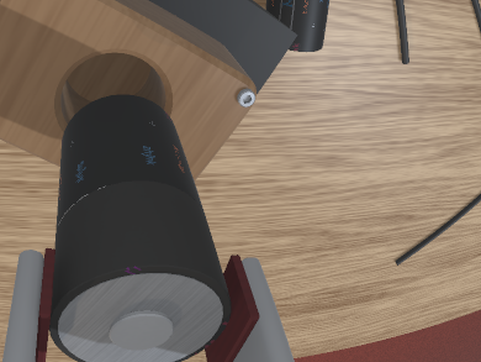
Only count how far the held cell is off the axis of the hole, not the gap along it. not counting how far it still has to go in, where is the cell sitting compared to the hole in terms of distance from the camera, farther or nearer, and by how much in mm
farther, 3.6 mm
